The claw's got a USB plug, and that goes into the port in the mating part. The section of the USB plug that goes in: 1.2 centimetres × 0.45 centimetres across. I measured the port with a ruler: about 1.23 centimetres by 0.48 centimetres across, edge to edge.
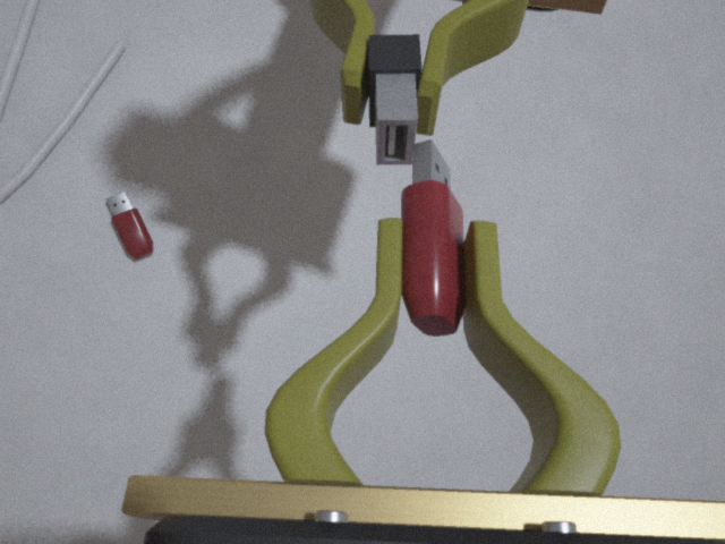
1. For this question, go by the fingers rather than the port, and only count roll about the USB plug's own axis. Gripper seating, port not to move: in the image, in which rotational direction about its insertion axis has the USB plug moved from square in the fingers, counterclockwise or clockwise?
Counterclockwise
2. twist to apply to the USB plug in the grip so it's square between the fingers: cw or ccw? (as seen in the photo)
cw
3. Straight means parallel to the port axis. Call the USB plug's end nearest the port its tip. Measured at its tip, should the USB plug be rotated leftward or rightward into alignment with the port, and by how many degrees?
Leftward, 3°
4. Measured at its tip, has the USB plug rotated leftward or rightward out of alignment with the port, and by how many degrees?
Rightward, 3°
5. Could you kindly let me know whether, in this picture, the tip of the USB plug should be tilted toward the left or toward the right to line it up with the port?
The tip should be tilted toward the left.
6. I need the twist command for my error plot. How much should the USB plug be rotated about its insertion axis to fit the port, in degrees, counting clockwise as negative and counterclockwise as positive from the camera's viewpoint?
-27°
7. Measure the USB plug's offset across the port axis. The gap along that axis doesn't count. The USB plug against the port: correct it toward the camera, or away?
toward the camera
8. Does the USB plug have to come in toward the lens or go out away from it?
in
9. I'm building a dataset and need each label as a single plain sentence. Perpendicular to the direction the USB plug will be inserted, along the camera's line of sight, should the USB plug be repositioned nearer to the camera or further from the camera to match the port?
It should be repositioned nearer to the camera.
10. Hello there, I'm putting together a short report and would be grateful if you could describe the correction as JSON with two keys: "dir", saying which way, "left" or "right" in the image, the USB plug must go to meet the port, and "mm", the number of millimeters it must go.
{"dir": "left", "mm": 7.8}
